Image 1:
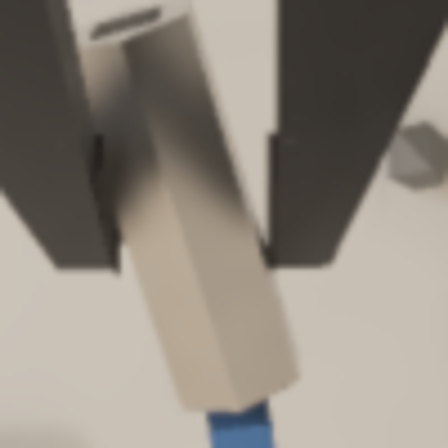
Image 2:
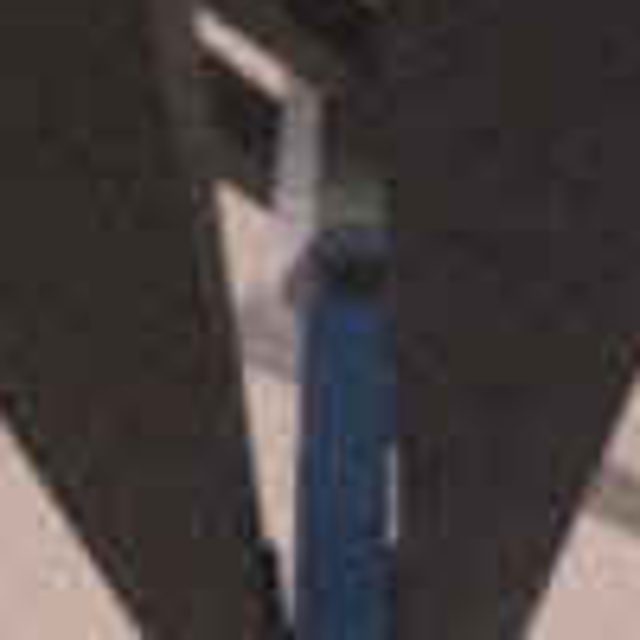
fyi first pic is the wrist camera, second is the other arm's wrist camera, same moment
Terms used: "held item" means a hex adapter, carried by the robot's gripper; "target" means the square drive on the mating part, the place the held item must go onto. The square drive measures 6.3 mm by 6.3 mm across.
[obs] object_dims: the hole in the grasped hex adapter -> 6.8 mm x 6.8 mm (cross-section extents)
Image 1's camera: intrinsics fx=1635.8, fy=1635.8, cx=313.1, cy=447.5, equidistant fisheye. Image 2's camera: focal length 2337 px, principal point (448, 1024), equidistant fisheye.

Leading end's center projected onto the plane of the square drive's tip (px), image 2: (365, 321)
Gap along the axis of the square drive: 2.7 mm
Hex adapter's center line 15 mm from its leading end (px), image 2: (370, 162)
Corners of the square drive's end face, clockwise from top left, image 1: (204, 403), (267, 395), (272, 423), (208, 432)
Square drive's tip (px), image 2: (346, 327)
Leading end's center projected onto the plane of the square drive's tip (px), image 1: (244, 406)
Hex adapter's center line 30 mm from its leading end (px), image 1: (151, 102)
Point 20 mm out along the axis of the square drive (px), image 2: (351, 120)
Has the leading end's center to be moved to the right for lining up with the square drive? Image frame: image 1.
No
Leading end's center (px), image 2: (366, 291)
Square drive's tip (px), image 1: (238, 413)
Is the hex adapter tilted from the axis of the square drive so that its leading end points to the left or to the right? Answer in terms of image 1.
Right
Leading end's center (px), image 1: (241, 382)
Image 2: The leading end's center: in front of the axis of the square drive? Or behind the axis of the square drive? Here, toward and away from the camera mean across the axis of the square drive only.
In front
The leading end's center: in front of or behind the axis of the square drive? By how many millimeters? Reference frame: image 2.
In front, 0.7 mm
